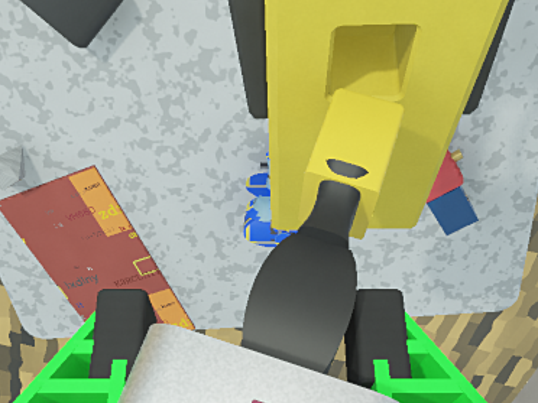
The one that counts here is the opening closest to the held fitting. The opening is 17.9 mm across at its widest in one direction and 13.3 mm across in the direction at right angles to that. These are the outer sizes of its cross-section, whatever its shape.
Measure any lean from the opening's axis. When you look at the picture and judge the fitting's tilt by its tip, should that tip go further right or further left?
The tip should go further left.

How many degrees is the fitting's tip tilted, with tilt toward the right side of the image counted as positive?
18.1°

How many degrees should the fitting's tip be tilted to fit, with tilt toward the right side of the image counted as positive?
-18.1°

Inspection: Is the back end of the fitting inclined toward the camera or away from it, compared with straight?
The back end is inclined 4.2° toward the camera.

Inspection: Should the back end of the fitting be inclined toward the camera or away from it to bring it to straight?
The back end should be inclined 4.2° away from the camera.

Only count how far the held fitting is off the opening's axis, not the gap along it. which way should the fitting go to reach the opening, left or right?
right

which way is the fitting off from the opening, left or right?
left

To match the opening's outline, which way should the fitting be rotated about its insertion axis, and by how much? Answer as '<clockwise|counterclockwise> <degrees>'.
counterclockwise 2.5

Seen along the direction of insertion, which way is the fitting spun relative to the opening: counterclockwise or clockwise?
It's spun clockwise.

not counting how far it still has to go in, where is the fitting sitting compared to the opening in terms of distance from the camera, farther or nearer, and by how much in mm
farther, 9.4 mm

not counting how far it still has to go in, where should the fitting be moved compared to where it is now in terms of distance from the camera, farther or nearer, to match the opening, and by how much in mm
nearer, 9.4 mm
